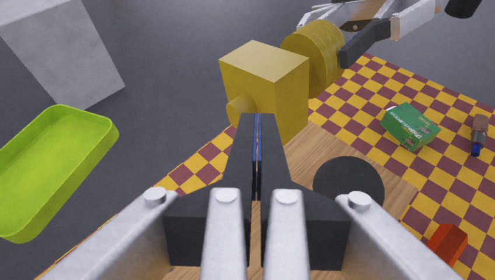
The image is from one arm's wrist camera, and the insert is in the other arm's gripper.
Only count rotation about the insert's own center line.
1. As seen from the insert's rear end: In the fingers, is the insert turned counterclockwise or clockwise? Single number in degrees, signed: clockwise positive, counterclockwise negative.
-13

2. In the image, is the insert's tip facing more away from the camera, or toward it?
toward

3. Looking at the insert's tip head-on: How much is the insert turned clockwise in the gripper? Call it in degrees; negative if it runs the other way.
13

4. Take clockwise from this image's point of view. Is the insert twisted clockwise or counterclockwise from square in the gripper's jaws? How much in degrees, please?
13 degrees clockwise
